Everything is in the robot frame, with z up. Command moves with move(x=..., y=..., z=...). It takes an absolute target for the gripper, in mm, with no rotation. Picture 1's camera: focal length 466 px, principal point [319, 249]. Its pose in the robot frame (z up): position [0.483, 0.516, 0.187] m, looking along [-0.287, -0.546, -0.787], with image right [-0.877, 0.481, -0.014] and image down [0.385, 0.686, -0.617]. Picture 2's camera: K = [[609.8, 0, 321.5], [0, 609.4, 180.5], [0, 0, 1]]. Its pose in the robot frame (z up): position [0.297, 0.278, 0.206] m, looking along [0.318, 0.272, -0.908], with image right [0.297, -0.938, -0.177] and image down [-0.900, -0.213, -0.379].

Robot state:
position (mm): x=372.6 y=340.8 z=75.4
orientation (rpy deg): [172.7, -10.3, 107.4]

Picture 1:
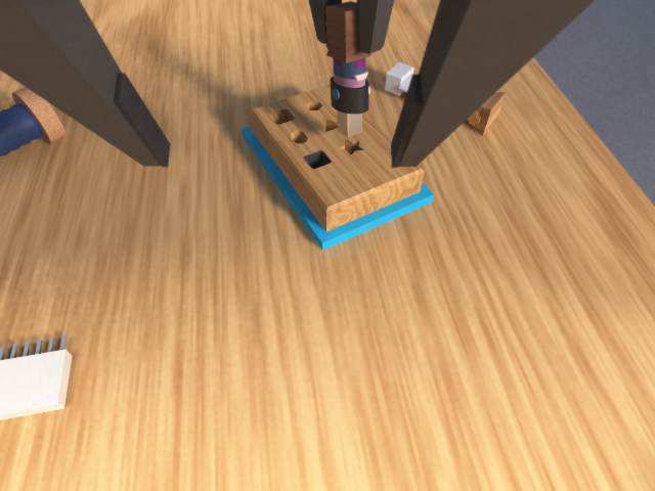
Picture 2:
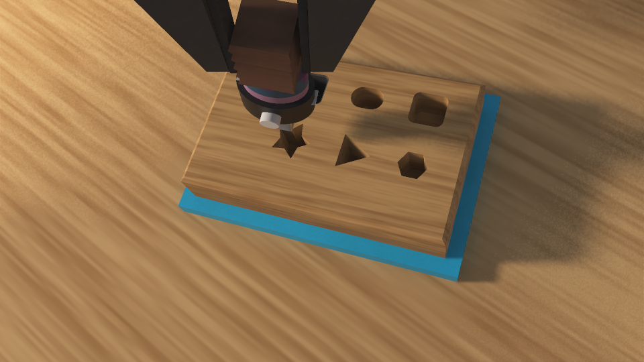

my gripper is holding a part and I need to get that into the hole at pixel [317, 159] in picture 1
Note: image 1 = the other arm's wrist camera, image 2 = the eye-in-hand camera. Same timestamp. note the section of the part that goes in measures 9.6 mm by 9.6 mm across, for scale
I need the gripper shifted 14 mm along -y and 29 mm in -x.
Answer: move(x=343.6, y=326.8, z=75.4)
